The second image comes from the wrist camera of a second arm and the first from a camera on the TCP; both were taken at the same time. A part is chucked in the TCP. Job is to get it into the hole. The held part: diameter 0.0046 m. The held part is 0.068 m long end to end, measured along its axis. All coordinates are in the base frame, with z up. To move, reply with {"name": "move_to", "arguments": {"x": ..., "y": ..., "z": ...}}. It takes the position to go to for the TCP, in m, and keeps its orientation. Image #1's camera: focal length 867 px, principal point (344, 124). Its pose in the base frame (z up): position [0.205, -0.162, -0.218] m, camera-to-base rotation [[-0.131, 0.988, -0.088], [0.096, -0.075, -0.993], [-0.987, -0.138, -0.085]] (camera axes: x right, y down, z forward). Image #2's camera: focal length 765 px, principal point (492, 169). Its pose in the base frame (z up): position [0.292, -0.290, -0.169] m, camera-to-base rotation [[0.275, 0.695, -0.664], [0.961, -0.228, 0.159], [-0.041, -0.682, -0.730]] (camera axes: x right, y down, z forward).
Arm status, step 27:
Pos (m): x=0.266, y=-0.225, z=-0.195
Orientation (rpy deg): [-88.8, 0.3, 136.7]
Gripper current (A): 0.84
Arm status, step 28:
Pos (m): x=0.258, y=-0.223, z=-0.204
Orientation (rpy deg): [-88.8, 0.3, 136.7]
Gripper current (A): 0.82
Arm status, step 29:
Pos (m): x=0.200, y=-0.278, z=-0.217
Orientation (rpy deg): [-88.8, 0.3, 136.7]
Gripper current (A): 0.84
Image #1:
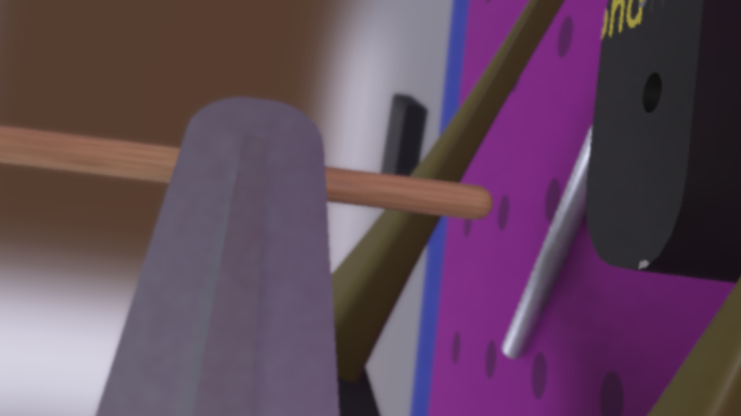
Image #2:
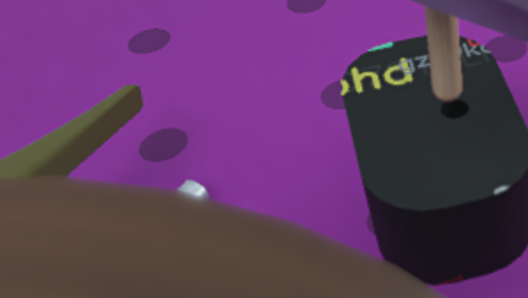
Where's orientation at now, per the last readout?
[-88.8, 0.3, 136.7]
